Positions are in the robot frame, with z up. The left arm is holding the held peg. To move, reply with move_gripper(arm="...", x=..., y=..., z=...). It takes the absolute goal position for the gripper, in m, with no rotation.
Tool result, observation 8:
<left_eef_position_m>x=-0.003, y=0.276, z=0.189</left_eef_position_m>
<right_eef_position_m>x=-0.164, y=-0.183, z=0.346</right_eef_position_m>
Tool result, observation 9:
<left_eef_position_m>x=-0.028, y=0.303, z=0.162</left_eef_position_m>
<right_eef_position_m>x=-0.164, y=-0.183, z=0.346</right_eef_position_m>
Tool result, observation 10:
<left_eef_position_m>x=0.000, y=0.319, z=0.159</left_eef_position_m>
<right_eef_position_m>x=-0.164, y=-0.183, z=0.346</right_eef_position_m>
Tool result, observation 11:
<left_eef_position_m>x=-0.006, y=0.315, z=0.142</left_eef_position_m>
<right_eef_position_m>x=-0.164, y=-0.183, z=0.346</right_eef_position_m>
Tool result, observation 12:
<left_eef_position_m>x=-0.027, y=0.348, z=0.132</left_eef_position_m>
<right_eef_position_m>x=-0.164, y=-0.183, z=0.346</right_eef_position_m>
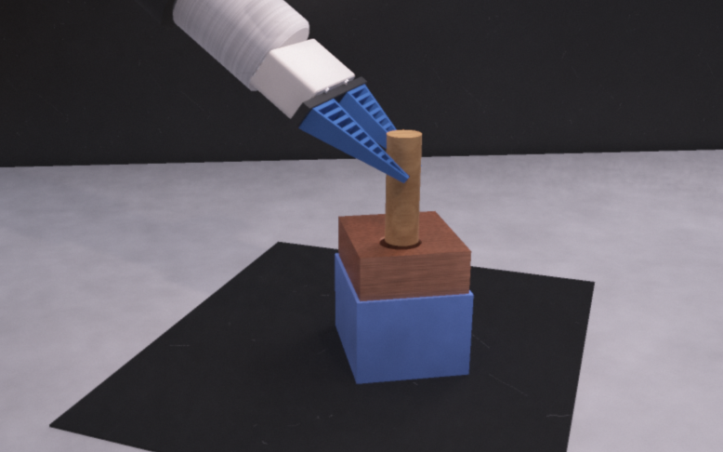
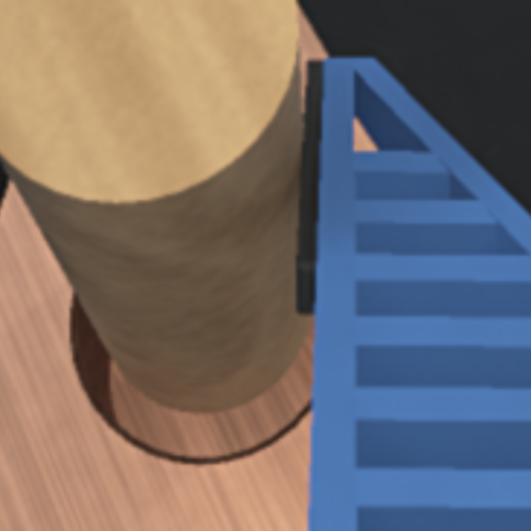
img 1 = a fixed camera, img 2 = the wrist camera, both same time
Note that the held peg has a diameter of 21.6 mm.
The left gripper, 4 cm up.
move_gripper(arm="left", x=-0.027, y=0.348, z=0.172)
